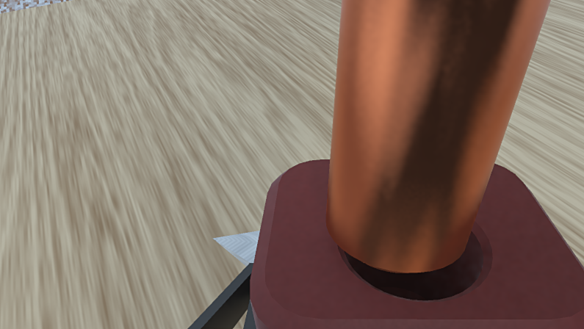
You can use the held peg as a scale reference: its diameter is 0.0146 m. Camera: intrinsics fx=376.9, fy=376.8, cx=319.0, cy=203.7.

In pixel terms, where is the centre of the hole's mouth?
[412, 239]
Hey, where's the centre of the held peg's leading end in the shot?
[391, 238]
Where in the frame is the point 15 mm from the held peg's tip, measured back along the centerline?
[419, 102]
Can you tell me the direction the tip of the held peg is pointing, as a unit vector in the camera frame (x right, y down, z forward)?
[-0.05, 0.83, 0.55]
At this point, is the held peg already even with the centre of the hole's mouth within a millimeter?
Yes
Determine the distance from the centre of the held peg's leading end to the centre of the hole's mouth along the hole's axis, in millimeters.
1
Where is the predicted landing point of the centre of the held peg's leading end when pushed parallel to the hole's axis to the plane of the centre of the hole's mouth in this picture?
[391, 243]
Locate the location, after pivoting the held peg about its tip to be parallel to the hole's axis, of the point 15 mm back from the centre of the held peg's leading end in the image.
[410, 109]
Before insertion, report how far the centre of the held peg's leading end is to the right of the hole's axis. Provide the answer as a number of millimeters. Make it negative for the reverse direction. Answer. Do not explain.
-2
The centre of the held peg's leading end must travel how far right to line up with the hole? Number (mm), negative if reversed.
2
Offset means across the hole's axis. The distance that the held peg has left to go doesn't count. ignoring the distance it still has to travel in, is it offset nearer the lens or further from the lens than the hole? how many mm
nearer the lens, 1 mm
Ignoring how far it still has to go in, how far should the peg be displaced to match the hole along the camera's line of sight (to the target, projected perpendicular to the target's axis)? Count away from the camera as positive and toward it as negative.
+1 mm
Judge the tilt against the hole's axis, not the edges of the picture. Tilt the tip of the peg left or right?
Right
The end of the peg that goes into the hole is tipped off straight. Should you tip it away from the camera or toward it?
away
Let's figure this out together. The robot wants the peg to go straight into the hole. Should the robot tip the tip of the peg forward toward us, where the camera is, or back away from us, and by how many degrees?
Back away from us, 6 degrees.
